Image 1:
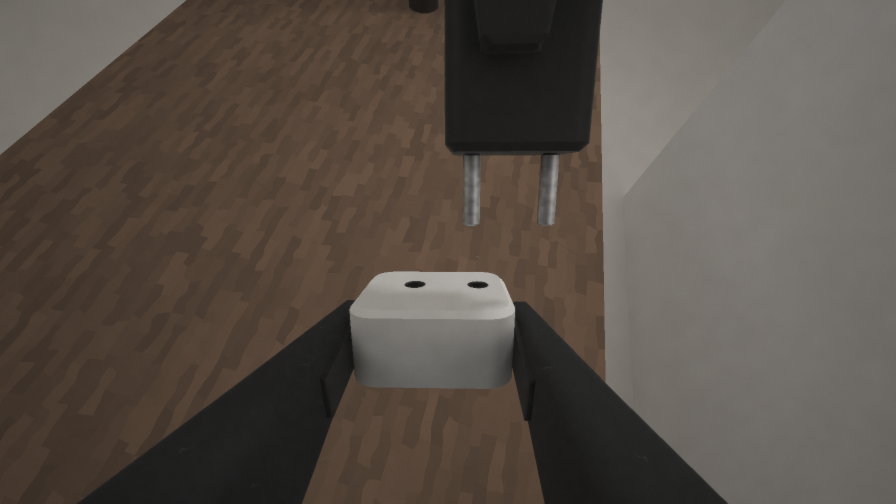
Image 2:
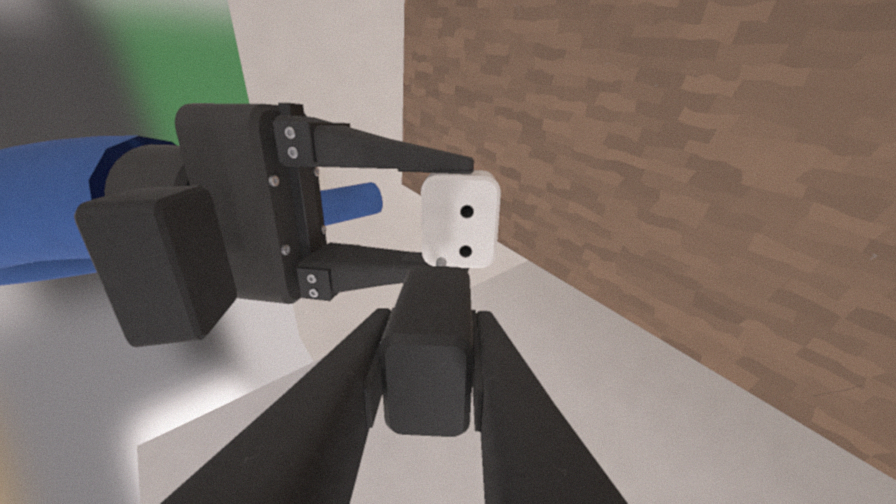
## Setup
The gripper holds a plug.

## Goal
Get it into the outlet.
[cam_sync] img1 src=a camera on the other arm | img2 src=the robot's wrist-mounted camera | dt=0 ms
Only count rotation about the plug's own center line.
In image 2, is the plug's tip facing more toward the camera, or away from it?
away
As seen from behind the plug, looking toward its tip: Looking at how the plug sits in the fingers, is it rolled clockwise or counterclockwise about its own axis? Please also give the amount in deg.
0 degrees
